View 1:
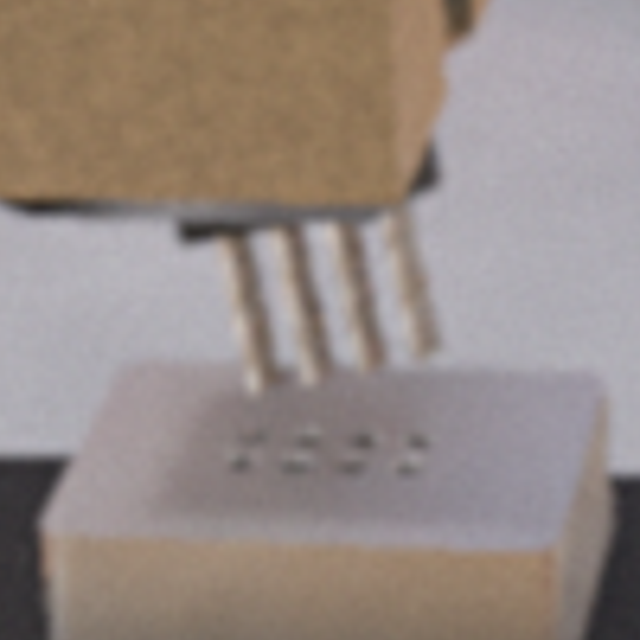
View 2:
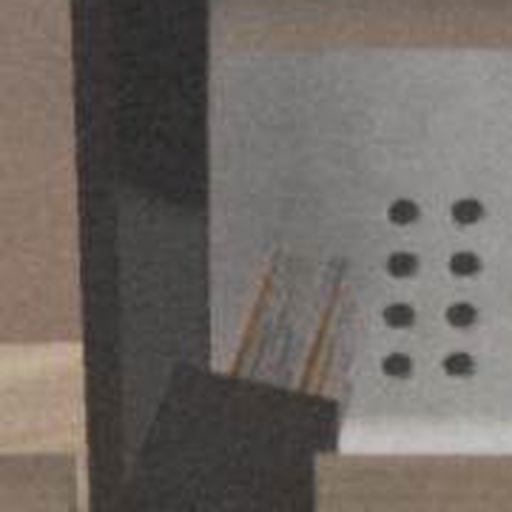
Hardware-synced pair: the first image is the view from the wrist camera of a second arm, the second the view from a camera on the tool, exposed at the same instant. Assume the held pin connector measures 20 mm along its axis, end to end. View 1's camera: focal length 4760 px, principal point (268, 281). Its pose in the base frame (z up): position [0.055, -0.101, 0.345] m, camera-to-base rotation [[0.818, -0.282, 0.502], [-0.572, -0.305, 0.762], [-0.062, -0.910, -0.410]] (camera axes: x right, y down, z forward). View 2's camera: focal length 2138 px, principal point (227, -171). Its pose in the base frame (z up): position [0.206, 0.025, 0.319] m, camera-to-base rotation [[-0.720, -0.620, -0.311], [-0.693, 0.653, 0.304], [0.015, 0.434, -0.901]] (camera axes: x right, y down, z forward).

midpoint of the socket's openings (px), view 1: (330, 451)
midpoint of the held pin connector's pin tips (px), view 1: (347, 372)
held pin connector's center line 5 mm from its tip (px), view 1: (323, 265)
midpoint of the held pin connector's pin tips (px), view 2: (312, 319)
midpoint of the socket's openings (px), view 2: (431, 292)
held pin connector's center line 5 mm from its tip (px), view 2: (278, 421)
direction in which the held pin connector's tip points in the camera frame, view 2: [0.29, -0.60, 0.74]
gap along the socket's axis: 2 mm
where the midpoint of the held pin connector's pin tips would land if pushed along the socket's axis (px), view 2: (310, 294)
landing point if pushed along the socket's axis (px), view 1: (348, 403)
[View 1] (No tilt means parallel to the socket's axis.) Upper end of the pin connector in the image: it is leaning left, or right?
left
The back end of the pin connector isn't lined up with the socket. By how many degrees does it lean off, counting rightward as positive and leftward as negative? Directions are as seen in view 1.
-9°
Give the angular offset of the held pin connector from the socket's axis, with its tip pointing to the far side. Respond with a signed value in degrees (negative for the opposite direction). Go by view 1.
-20
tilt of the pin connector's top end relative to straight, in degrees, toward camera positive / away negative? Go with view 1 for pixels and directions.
-20°
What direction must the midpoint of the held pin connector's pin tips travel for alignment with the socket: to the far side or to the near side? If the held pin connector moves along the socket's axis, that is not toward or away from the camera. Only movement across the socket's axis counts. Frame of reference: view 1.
near side
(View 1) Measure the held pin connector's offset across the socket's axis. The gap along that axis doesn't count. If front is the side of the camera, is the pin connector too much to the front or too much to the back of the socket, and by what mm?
Too much to the back, 5 mm.
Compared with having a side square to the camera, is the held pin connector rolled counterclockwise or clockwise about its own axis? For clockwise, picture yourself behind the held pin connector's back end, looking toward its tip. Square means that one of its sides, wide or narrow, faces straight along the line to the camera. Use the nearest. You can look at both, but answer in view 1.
clockwise
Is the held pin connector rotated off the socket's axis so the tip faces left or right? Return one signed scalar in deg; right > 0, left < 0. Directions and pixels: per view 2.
+19
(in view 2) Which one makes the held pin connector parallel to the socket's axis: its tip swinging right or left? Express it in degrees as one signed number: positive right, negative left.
-19
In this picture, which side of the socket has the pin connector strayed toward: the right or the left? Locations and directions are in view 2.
It has strayed toward the left.
